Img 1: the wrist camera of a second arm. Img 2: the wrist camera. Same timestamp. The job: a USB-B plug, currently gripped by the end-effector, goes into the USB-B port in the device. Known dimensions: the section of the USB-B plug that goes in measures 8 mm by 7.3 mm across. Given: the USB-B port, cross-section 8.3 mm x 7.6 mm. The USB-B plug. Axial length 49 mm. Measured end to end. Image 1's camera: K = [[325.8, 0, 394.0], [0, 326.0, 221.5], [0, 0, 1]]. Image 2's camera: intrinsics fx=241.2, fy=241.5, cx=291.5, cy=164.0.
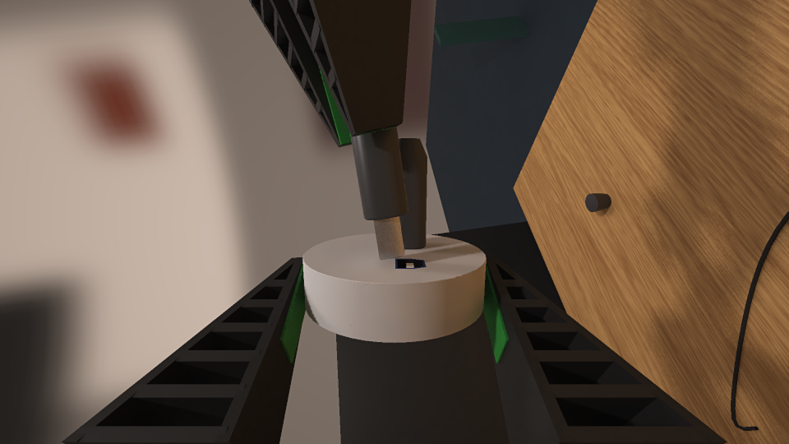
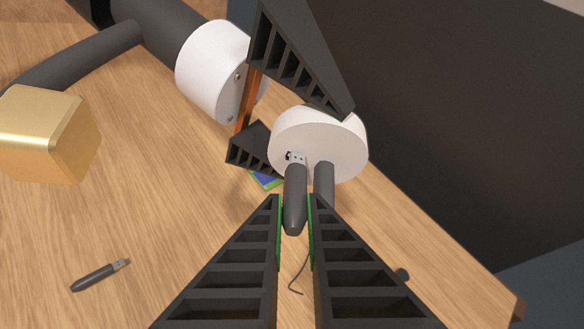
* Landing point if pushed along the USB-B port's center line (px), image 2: x=296, y=152
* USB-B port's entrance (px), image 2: x=292, y=157
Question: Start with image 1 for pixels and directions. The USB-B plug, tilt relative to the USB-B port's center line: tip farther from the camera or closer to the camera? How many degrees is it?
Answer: Closer, 0.8 degrees
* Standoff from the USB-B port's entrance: 2 mm
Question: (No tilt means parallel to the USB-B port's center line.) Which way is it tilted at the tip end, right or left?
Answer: right
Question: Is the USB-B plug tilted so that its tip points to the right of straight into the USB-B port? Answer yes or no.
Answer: yes
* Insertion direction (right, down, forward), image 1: [0.00, 0.98, 0.18]
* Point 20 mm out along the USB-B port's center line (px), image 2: x=289, y=185
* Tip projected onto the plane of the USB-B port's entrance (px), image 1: x=392, y=263
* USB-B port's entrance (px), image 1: x=410, y=263
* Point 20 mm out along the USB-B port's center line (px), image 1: x=410, y=196
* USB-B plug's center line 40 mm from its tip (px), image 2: x=294, y=213
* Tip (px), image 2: x=296, y=155
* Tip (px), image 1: x=392, y=255
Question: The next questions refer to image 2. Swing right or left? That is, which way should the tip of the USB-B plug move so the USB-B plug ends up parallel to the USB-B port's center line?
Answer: Right
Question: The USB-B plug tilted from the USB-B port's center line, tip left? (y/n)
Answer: Yes
